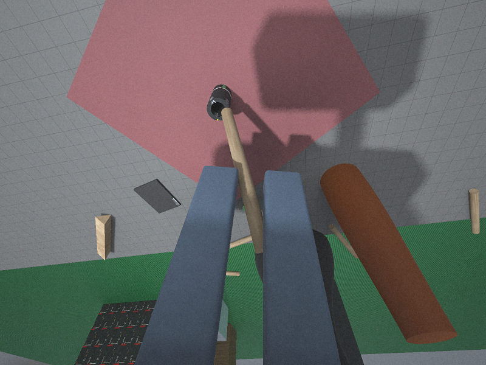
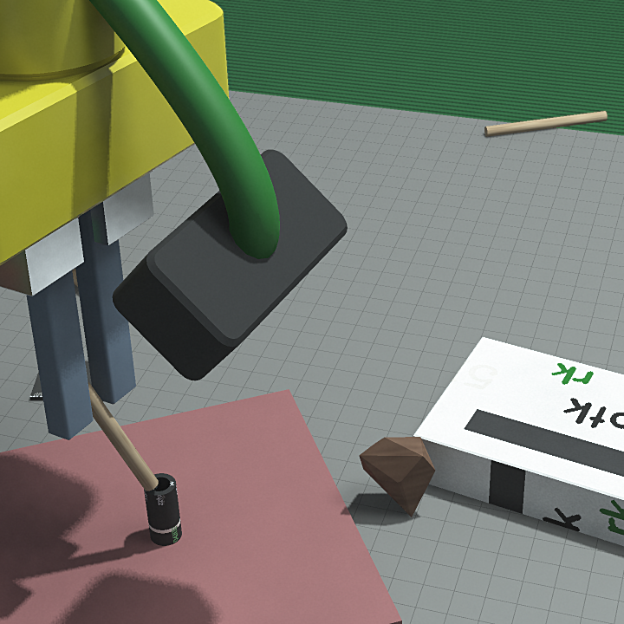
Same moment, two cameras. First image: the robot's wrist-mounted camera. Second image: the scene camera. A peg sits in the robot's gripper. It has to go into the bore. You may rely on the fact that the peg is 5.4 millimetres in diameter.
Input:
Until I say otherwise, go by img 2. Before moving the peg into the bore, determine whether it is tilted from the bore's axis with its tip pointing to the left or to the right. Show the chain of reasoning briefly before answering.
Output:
Tip at [151, 484]
30 mm back along its center line: [108, 424]
If it were straight, that would be at [142, 416]
The difference has a component of 34.1 px to the left
At about 3.09 px/mm, that's 34.1 / 3.09 = 11.0 mm
Its tail end leans asin(11.0 / 30) = 22° that way, so its tip points to the right
Answer: Right
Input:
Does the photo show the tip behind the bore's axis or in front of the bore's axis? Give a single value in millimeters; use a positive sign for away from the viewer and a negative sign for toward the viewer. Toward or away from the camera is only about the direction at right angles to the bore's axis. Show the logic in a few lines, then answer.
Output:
Img 2: tip at [151, 484], bore at [159, 484]
Img 1: tip at [226, 112], bore at [218, 109]
Let g be the gap along the axis, d the offset away from img 2's camera, and s the offset to the right in img 2
s ≈ -2.9 mm
In img 2 it looks 0.2 mm out along the axis: 0.75 g + 0.66 d = 0.2
In img 1 it looks 4.3 mm across the axis (right is positive): -0.54 d - 0.84 s = 4.3
Solving: g = 3.3 mm, d = -3.5 mm
Answer: -3.5
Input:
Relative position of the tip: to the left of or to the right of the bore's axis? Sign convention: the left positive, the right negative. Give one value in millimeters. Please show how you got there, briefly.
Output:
Tip at [151, 484], bore at [159, 484]
Gap along the axis ≈ 3.3 mm
Pushed straight in, it lands at [152, 492]
Its miss has a component of 8.5 px to the left
Scale that way ≈ 2.95 px/mm
Offset = 8.5 / 2.95 = 2.9 mm
Answer: 2.9
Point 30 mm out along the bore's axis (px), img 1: [210, 138]
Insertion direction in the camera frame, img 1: [0.00, -0.64, 0.77]
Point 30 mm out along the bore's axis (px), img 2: [151, 416]
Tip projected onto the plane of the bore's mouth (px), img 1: [227, 109]
